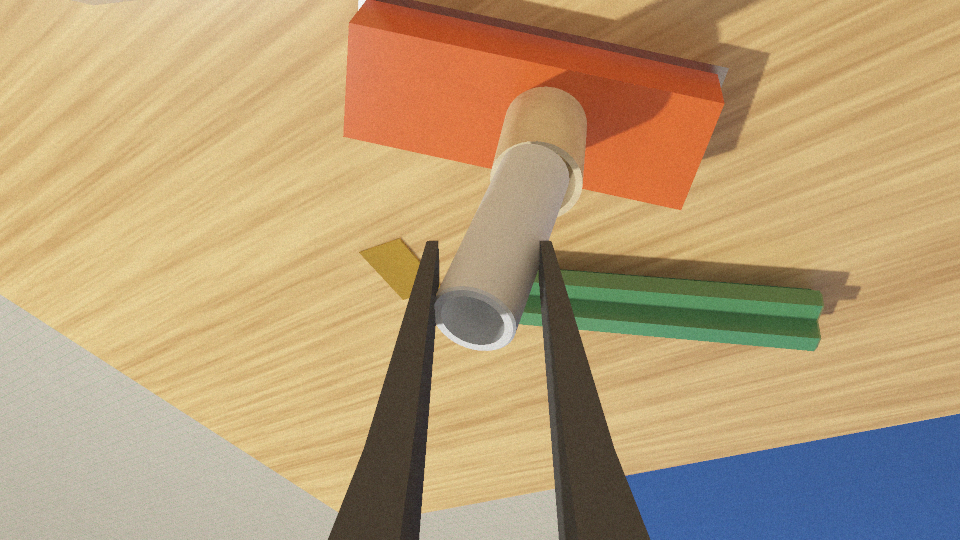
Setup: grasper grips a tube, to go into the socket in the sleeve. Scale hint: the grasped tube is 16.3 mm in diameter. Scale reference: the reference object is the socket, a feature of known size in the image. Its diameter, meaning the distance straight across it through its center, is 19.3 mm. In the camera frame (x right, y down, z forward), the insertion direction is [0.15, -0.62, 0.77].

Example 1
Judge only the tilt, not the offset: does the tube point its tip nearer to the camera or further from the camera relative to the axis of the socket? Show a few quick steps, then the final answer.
Tip at (534, 174)
30 mm back along its center line: (499, 257)
If it were straight, that would be at (520, 253)
The difference has a component of 8.7 px further from the camera
At about 3.97 px/mm, that's 8.7 / 3.97 = 2.2 mm
Its rear end leans asin(2.2 / 30) = 4° that way, so its tip points nearer to the camera
So: Nearer
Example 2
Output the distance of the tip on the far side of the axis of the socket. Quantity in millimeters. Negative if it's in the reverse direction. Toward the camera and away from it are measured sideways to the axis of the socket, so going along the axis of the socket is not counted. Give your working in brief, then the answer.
Tip at (534, 174), socket at (536, 182)
Gap along the axis ≈ 9.9 mm
Pushed straight in, it lands at (537, 153)
Its miss has a component of 29.2 px nearer to the camera
Scale that way ≈ 3.58 px/mm
Offset = 29.2 / 3.58 = 8.2 mm
So: -8.2
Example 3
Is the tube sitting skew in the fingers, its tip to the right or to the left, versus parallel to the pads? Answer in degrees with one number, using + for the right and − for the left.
16
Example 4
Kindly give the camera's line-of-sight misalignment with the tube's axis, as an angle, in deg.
36°
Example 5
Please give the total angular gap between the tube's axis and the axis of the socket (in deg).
9°
